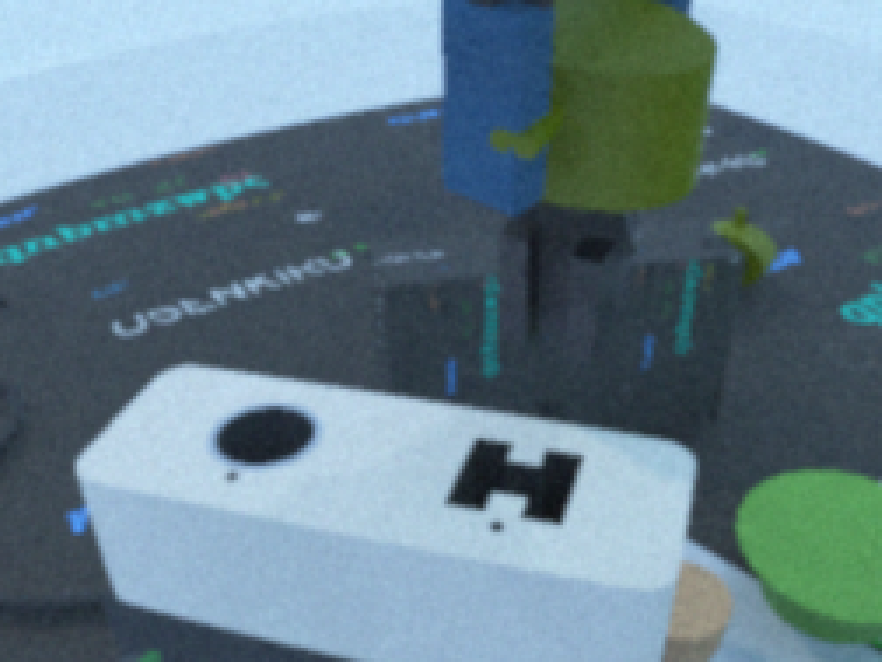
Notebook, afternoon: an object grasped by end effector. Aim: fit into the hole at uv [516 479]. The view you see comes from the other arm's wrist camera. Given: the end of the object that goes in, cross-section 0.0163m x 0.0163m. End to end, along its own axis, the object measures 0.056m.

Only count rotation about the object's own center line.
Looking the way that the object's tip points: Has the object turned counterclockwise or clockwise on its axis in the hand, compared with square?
Counterclockwise
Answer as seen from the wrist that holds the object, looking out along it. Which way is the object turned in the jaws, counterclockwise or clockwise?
Counterclockwise
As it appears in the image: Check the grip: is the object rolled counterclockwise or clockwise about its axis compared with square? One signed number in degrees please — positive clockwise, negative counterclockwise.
-12
